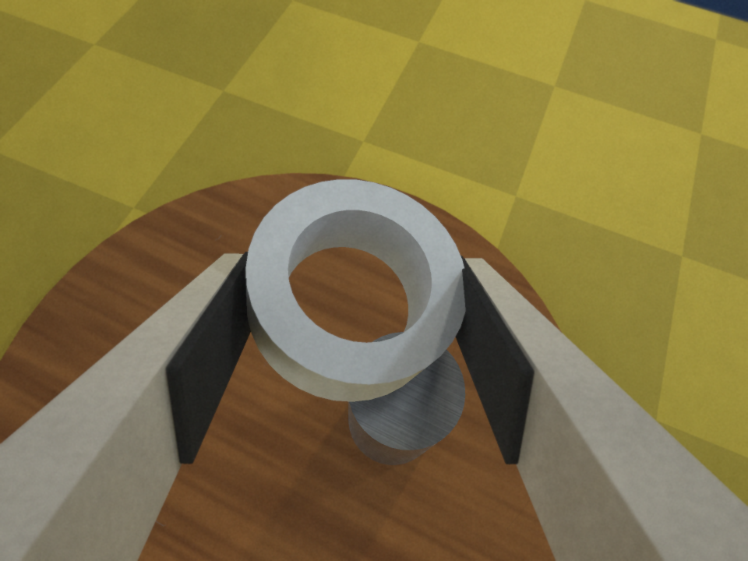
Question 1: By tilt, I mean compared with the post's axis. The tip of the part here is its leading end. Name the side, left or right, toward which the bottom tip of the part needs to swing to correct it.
right

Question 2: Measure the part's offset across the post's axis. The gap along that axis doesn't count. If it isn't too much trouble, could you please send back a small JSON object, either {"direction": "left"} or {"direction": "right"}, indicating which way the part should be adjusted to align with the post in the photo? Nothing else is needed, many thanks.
{"direction": "right"}

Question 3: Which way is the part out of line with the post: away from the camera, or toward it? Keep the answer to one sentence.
It is out of line away from the camera.

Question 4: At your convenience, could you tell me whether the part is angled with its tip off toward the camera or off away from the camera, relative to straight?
Toward
